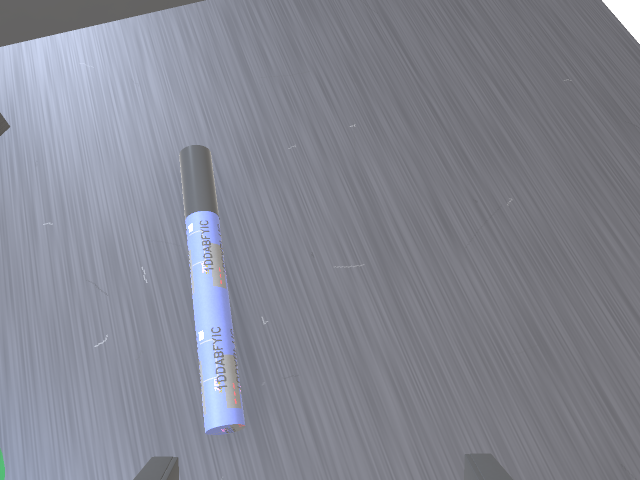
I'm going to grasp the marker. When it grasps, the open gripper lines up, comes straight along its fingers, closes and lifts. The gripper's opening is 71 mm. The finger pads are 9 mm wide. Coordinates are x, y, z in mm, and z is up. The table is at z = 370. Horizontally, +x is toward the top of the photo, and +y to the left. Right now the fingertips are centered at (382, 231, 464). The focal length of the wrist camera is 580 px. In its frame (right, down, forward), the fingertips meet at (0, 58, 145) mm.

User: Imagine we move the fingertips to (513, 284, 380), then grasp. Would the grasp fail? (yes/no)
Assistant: no

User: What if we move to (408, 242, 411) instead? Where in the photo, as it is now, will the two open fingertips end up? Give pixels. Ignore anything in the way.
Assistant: (187, 414) and (390, 412)

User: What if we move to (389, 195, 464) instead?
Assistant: (324, 446) and (603, 443)
